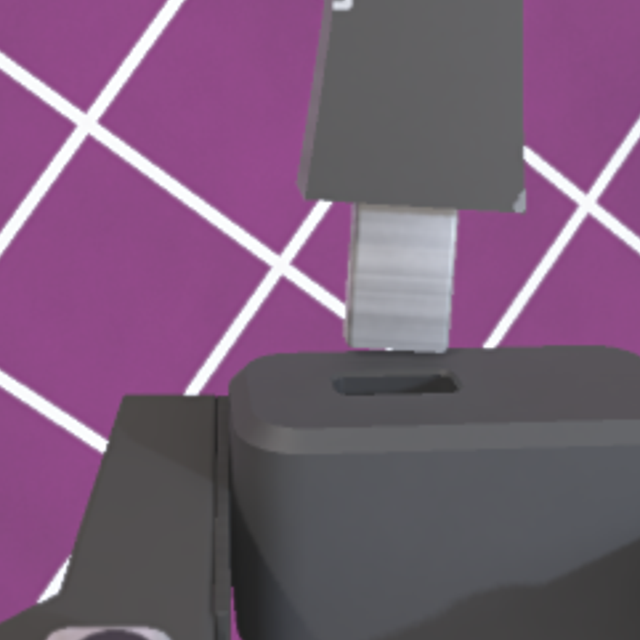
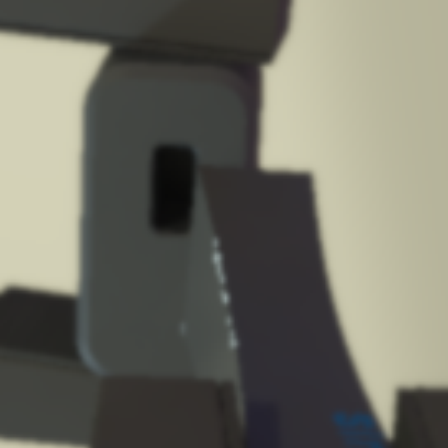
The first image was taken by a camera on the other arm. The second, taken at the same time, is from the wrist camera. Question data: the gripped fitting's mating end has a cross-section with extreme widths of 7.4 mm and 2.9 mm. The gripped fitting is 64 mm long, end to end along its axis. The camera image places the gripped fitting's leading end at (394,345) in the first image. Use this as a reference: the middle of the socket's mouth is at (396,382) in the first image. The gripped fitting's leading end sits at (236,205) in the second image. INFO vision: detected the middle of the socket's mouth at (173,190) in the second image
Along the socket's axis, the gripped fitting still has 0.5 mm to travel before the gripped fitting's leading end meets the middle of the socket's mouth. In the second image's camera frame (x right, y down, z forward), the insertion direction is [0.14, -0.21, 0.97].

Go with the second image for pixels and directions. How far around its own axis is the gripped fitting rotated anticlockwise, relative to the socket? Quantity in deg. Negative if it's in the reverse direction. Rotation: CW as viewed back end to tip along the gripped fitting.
-3
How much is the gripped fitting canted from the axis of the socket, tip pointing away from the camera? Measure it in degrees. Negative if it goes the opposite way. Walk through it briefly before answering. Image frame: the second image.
Tip at (236,205)
30 mm back along its center line: (267,352)
If it were straight, that would be at (221,320)
The difference has a component of 23.3 px further from the camera
At about 12.57 px/mm, that's 23.3 / 12.57 = 1.9 mm
Its back end leans asin(1.9 / 30) = 4° that way, so its tip points nearer to the camera
So: -4
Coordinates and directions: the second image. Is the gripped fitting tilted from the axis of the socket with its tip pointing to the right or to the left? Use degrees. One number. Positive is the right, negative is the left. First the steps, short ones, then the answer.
Tip at (236,205)
30 mm back along its center line: (267,352)
If it were straight, that would be at (221,320)
The difference has a component of 51.4 px to the right
At about 13.46 px/mm, that's 51.4 / 13.46 = 3.8 mm
Its back end leans asin(3.8 / 30) = 7° that way, so its tip points to the left
So: -7
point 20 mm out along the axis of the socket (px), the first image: (399,99)
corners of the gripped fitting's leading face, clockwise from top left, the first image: (342,338), (442,344), (448,353), (346,347)
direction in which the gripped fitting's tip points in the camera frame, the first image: [-0.06, 0.99, 0.09]
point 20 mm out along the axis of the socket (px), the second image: (156,259)
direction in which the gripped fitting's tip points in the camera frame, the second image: [0.03, -0.29, 0.96]
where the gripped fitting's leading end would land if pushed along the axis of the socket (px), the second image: (237,203)
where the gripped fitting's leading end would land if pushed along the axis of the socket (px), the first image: (394,352)
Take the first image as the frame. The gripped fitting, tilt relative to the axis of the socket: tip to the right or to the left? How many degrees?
left, 3°
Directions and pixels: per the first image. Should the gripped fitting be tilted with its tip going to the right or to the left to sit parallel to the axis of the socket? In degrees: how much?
right, 3°
